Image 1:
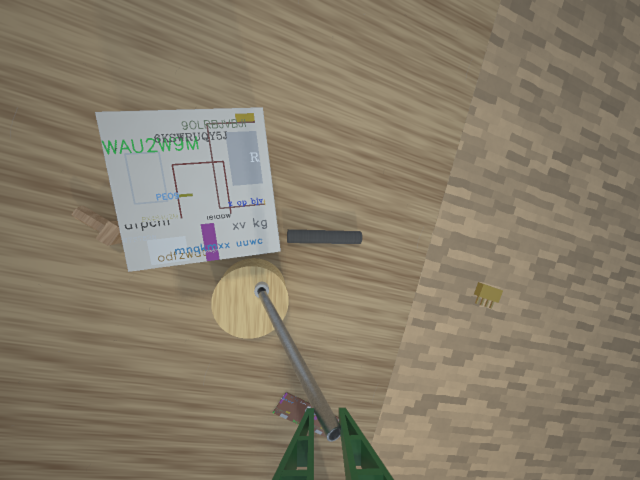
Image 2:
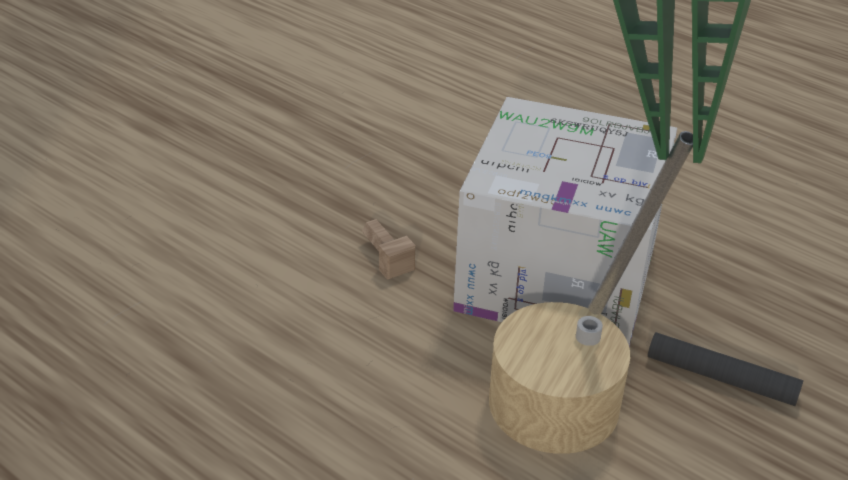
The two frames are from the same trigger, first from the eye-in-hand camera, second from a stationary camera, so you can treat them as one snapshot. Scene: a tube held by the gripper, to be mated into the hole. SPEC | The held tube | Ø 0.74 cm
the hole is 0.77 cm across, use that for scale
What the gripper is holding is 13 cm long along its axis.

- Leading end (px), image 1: (262, 294)
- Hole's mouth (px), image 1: (261, 291)
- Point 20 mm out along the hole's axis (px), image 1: (261, 298)
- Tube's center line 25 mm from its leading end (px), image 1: (270, 309)
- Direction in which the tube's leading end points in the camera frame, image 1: [-0.43, -0.27, 0.86]
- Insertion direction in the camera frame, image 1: [-0.20, -0.11, 0.97]
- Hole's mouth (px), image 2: (590, 323)
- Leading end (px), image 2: (595, 308)
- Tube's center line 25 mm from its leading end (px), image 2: (610, 280)
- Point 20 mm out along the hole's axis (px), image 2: (594, 294)
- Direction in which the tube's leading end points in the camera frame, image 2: [-0.17, 0.59, 0.79]
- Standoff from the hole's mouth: 11 mm
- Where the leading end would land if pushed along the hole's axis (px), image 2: (592, 324)
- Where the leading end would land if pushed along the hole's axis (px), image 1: (263, 291)

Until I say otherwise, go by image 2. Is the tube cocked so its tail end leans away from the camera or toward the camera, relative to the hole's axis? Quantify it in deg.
12° toward

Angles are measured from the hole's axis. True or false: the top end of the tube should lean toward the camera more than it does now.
False

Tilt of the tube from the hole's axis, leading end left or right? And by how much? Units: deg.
12° left

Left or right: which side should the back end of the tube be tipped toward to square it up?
Left

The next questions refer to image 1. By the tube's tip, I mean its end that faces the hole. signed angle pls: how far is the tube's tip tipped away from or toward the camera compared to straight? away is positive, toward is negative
-9°
